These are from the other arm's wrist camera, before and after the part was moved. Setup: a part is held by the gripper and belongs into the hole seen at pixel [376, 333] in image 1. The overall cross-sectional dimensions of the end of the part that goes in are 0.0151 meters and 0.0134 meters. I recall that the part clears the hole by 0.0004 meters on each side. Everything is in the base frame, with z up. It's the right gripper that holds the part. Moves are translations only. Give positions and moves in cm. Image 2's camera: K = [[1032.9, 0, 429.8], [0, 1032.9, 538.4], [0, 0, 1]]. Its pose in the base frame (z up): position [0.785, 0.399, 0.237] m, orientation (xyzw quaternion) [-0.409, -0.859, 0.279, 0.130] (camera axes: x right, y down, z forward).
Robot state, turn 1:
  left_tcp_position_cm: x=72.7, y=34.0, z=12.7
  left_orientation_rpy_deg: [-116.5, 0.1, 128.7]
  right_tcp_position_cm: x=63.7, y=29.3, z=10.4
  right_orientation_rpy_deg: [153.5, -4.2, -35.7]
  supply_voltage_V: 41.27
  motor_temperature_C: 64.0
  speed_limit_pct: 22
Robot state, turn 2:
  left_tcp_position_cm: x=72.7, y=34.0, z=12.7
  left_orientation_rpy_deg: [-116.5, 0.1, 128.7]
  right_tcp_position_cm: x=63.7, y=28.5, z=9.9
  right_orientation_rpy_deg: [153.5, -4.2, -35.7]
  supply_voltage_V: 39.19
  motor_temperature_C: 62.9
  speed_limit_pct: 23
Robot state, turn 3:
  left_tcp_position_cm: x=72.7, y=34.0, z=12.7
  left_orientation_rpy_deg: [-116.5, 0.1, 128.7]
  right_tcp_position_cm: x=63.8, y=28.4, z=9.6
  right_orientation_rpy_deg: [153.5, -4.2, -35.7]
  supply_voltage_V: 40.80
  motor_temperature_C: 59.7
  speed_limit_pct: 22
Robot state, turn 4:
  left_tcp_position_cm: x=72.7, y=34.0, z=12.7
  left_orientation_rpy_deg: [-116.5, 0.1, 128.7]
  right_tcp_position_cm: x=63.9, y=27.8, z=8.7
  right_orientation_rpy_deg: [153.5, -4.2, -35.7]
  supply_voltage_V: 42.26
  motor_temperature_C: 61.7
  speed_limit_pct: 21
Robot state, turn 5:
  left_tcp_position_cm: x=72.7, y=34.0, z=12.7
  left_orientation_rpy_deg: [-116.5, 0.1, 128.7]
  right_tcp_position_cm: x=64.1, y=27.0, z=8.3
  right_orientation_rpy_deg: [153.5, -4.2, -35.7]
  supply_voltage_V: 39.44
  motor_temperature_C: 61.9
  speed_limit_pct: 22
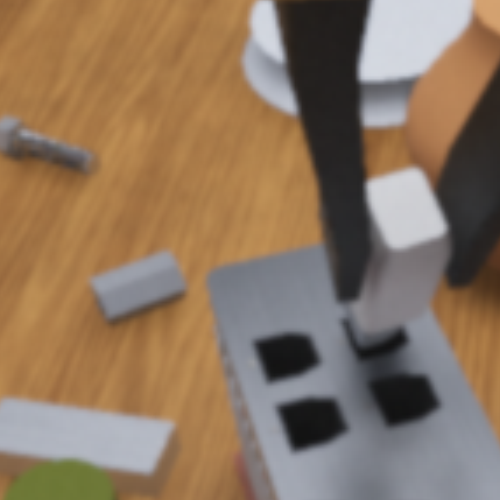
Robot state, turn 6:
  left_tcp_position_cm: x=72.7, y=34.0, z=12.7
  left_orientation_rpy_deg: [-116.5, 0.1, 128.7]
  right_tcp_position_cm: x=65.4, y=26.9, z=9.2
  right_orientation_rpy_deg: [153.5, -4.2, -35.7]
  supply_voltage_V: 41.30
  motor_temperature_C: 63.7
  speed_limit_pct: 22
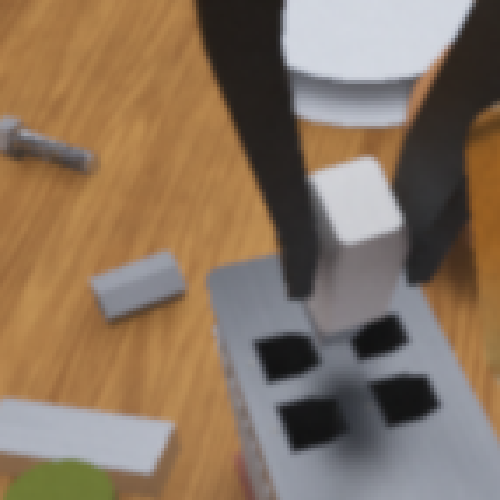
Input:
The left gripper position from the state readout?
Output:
x=72.7, y=34.0, z=12.7
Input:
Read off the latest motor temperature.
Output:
63.7 C
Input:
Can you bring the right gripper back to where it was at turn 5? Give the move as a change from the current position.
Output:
x=-1.3, y=0.1, z=-0.9
